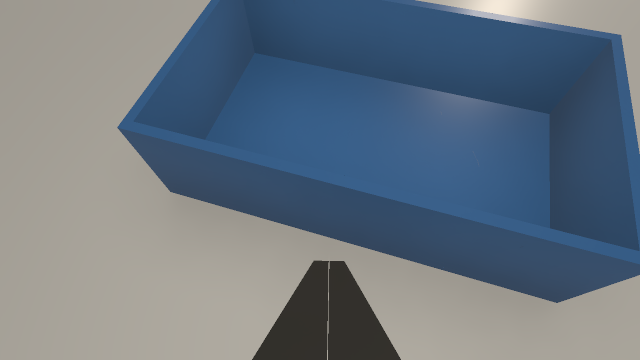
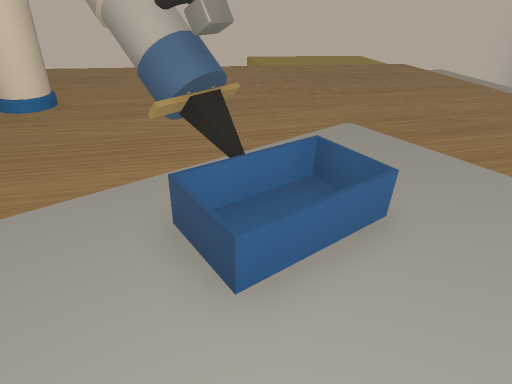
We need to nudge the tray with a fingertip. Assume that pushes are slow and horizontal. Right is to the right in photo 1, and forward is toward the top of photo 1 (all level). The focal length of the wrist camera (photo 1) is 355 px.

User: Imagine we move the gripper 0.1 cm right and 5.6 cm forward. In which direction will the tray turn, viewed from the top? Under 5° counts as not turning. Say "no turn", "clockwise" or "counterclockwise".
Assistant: clockwise

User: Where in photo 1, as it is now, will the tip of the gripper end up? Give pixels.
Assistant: (330, 132)

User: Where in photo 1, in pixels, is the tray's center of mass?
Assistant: (376, 129)

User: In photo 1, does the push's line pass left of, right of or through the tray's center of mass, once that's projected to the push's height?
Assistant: Left of it
